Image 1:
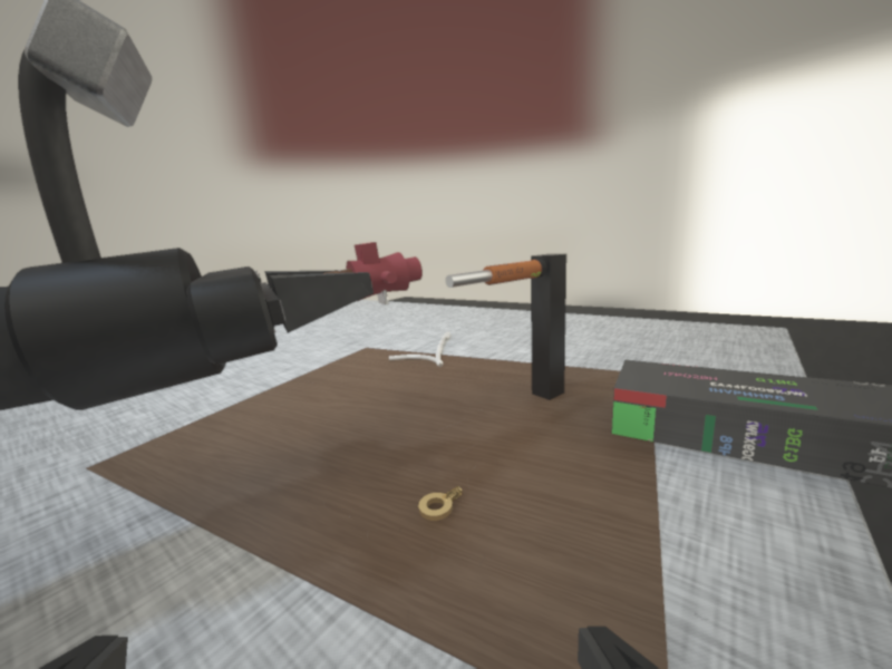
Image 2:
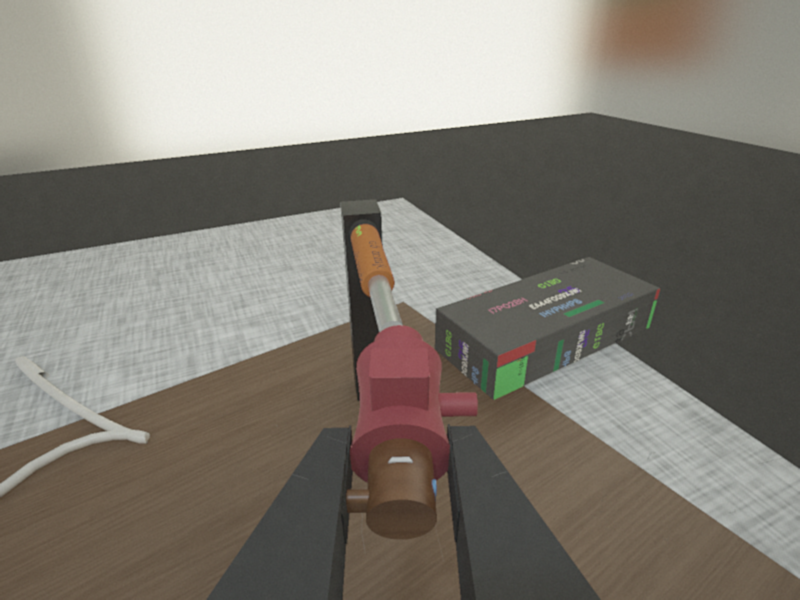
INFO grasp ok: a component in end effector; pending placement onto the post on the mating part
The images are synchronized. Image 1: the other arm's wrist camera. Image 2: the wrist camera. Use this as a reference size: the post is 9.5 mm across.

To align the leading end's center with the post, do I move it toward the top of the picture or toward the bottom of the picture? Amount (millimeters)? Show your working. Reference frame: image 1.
Leading end at (417, 268), post at (449, 281)
Gap along the axis ≈ 25.8 mm
Pushed straight on, it lands at (447, 265)
Its miss has a component of 16.5 px toward the top of the picture
Scale that way ≈ 1.39 px/mm
Offset = 16.5 / 1.39 = 11.9 mm
Answer: Down, 11.9 mm

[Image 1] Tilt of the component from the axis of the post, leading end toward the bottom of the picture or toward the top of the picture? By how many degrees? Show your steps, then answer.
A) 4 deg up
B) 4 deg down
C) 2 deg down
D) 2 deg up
Leading end at (417, 268)
30 mm back along its center line: (375, 276)
If it were straight, that would be at (378, 273)
The difference has a component of 3.2 px toward the bottom of the picture
At about 1.58 px/mm, that's 3.2 / 1.58 = 2.0 mm
Its tail end leans asin(2.0 / 30) = 4° that way, so its leading end points toward the top of the picture
Answer: A

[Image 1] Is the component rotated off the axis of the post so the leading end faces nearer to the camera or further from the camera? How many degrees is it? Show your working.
If it were straight, the component would be seen about 57° from end-on
It's seen about 67° from end-on
Its tail end leans 67 - 57 = 10° further from the camera, so its leading end points nearer to the camera
Answer: Nearer, 10 deg

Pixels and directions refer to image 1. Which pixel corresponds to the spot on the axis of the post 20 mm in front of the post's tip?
(426, 284)

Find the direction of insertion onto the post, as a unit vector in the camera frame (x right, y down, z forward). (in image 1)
[0.79, -0.20, 0.58]

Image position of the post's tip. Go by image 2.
(391, 331)

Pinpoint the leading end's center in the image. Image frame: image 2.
(398, 344)

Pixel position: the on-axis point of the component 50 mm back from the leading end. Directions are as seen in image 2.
(400, 474)

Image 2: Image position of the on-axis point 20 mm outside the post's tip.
(400, 361)

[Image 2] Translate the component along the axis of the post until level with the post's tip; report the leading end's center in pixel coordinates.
(387, 305)
